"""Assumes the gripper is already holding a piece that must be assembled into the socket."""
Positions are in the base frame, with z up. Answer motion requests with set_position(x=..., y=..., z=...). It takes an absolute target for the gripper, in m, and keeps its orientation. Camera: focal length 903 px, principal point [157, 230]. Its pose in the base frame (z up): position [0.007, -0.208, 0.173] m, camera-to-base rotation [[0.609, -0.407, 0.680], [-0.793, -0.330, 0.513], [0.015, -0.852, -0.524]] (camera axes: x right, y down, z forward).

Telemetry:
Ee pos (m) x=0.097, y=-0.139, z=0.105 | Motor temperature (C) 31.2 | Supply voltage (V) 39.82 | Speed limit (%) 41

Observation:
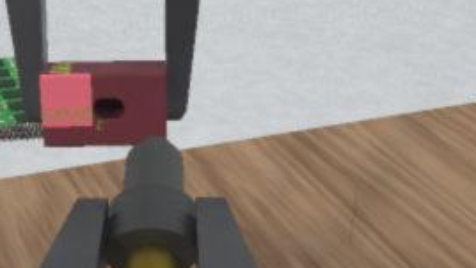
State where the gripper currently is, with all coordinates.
x=0.097, y=-0.139, z=0.105

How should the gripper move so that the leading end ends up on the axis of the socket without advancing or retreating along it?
set_position(x=0.092, y=-0.132, z=0.107)
